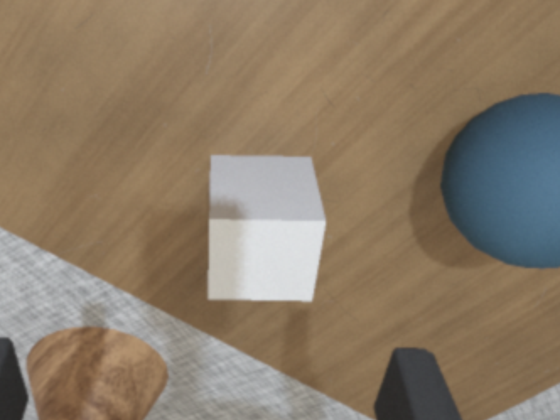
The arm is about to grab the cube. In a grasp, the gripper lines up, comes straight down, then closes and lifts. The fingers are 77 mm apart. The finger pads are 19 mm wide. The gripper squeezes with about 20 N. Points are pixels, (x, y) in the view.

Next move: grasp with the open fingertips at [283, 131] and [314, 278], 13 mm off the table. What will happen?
It's held firmly, and lifts cleanly.
